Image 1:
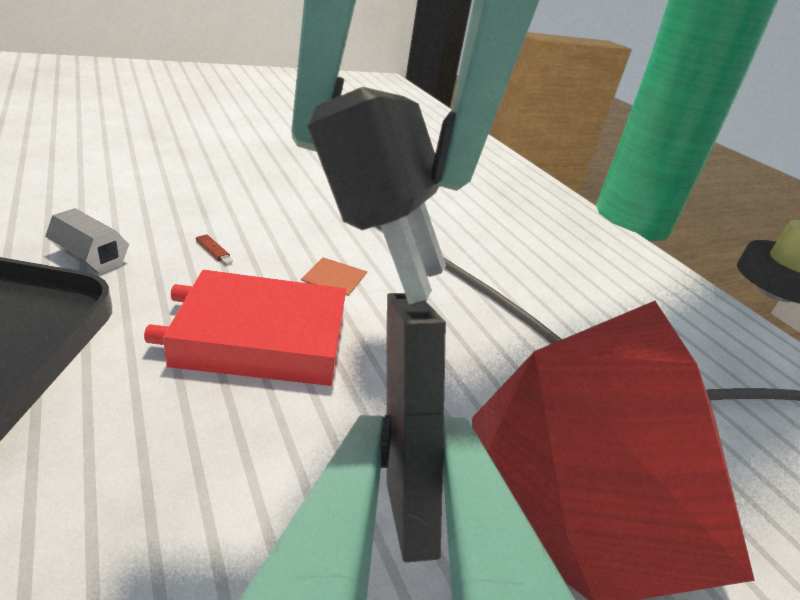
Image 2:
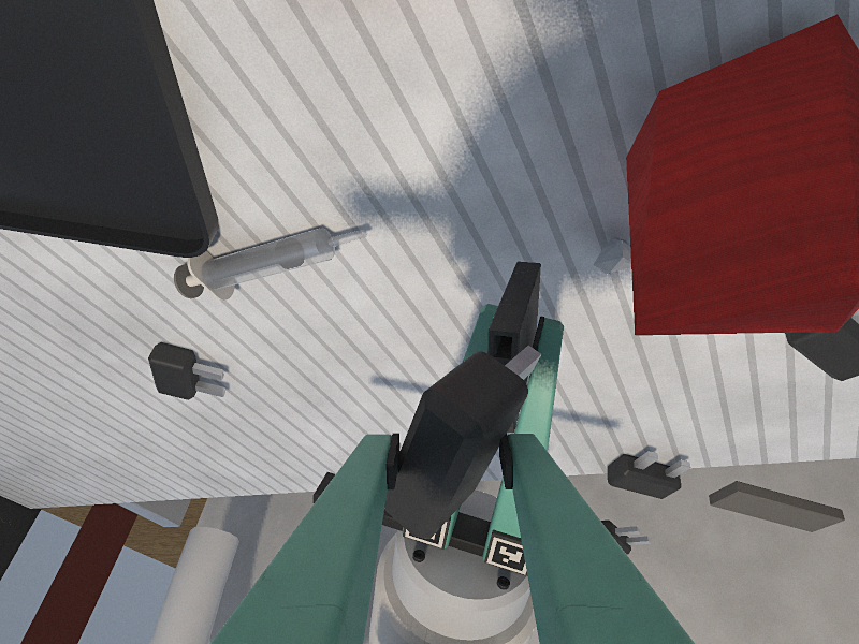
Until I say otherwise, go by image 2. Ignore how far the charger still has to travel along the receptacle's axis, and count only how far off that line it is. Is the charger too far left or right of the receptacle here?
right
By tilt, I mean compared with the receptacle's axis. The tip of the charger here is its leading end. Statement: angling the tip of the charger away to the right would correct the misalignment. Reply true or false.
false
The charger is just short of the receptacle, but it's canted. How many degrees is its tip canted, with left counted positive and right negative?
-20°
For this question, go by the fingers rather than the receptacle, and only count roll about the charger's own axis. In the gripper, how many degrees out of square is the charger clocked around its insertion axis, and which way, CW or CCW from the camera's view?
21° CW
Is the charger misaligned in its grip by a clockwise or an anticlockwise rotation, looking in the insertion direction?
Clockwise
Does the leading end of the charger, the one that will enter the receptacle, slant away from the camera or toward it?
toward
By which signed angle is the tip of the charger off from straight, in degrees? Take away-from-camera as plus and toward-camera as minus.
-4°
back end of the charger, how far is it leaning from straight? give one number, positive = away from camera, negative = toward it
+4°
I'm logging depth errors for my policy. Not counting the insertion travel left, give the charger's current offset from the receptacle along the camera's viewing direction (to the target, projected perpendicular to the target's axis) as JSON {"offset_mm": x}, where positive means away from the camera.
{"offset_mm": -3}
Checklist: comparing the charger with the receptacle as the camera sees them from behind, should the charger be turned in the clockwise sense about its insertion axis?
No
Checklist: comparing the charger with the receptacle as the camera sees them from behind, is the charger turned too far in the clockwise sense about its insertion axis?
Yes
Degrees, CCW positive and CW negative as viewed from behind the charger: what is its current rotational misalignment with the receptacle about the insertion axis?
-21°
